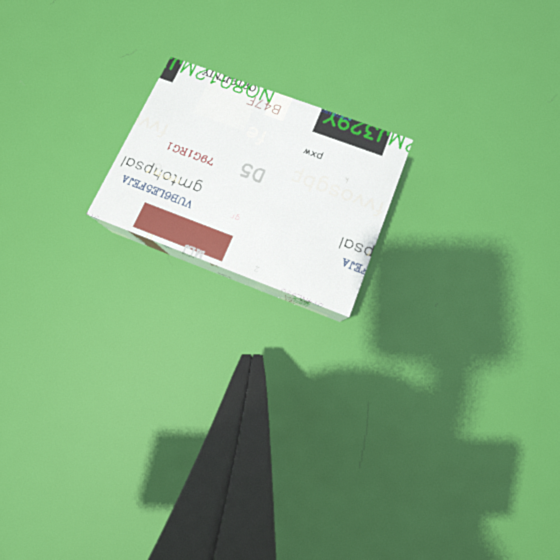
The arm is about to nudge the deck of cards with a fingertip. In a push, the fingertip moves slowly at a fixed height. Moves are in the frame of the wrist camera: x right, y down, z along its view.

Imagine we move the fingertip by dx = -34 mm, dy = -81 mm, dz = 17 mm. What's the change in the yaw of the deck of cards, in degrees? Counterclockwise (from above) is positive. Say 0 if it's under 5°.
-34
